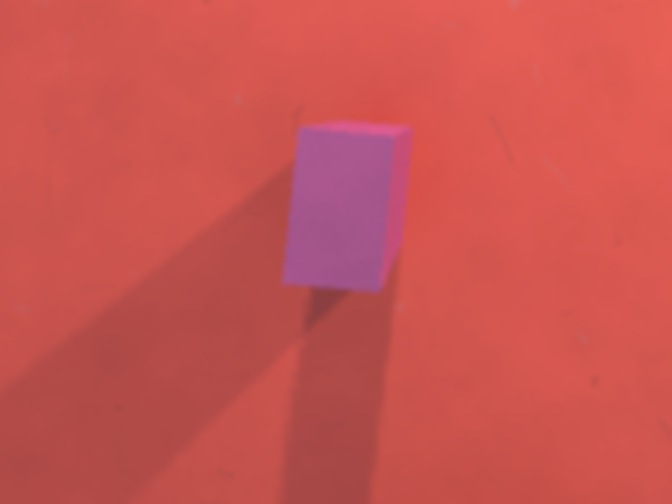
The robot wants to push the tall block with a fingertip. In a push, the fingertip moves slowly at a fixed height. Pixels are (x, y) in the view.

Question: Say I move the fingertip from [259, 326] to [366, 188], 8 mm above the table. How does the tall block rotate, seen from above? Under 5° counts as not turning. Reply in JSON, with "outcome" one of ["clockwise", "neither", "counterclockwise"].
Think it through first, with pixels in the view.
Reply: In the view, it goes mostly up.
The center of mass is at [358, 192]. Projected to the push's height, it's at [370, 182].
The push's line passes through the center of mass.
Pushing up, through the center of mass, slides it with almost no turn.
Answer: {"outcome": "neither"}
